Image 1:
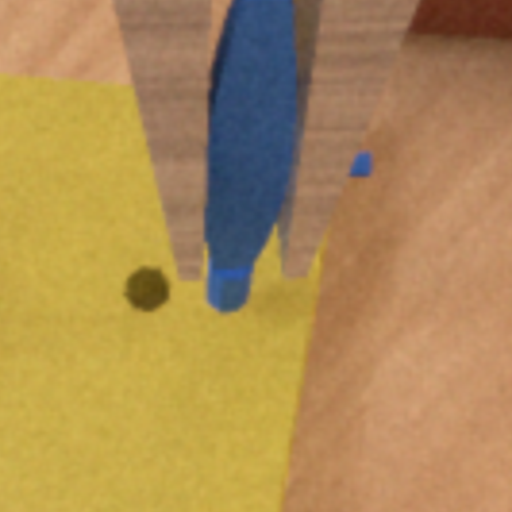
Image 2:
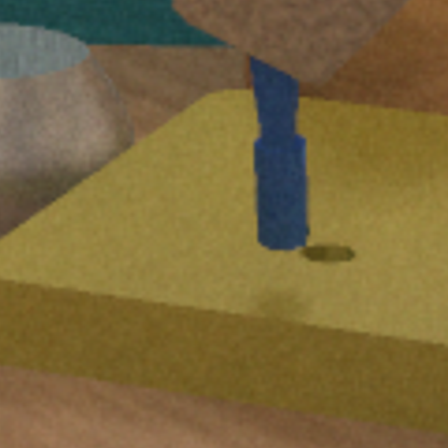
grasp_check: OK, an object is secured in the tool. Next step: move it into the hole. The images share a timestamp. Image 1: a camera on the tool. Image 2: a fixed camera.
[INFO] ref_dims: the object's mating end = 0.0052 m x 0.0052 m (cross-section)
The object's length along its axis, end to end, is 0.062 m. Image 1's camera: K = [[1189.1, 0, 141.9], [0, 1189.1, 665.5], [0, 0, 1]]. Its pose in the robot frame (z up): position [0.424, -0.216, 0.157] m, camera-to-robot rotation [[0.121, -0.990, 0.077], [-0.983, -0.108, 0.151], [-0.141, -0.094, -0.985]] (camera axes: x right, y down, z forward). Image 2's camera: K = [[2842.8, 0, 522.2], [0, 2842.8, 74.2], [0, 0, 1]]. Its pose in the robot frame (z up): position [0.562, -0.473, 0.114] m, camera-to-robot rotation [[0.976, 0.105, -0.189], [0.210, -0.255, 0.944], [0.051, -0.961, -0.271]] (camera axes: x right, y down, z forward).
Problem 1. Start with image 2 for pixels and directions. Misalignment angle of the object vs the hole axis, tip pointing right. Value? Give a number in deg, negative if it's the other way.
4

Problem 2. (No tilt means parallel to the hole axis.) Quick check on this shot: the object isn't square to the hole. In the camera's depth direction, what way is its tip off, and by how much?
Away from the camera, 6°

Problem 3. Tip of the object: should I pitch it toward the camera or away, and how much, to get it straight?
Toward, 6°

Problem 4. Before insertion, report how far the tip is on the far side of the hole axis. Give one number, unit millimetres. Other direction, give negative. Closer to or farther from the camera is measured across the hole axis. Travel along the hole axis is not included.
-10.0

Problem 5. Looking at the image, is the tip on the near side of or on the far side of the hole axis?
Near side

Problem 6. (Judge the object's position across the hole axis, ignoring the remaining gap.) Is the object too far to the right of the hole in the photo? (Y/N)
N
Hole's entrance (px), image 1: [147, 288]
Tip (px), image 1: [227, 293]
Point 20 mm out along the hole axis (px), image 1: [123, 216]
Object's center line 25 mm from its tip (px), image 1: [238, 205]
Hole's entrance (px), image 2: [328, 253]
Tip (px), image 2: [283, 240]
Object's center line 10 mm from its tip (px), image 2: [280, 154]
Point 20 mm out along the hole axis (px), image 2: [334, 78]
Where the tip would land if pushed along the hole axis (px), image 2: [282, 283]
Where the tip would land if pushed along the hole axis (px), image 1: [229, 308]

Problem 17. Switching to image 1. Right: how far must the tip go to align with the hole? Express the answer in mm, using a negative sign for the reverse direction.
-9.6

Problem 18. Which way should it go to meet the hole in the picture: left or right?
Left
